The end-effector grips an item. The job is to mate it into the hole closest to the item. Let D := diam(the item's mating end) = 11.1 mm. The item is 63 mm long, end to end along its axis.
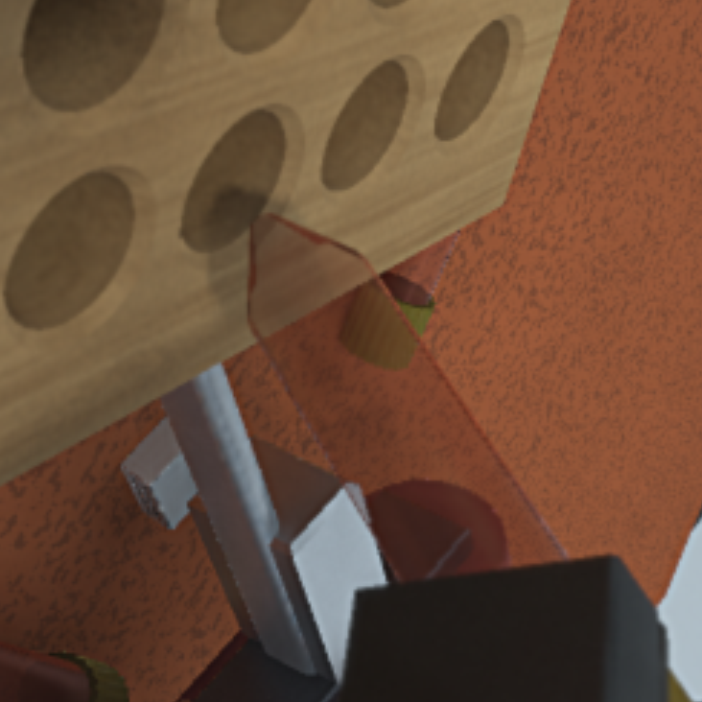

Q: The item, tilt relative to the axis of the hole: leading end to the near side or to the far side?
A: far side
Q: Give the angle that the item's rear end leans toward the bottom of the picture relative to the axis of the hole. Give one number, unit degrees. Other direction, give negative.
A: 17
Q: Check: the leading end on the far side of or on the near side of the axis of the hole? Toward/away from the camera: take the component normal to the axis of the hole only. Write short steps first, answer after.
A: Leading end at [265, 226], hole at [244, 190]
Gap along the axis ≈ 4.5 mm
Pushed straight in, it lands at [223, 199]
Its miss has a component of 13.0 px to the near side
Scale that way ≈ 5.98 px/mm
Offset = 13.0 / 5.98 = 2.2 mm
Answer: near side
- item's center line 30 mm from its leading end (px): [418, 467]
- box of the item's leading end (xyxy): [249, 213, 281, 240]
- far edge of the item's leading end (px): [275, 235]
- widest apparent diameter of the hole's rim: 159 px
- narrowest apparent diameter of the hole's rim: 80 px
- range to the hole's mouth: 13.6 cm
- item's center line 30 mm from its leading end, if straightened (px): [555, 414]
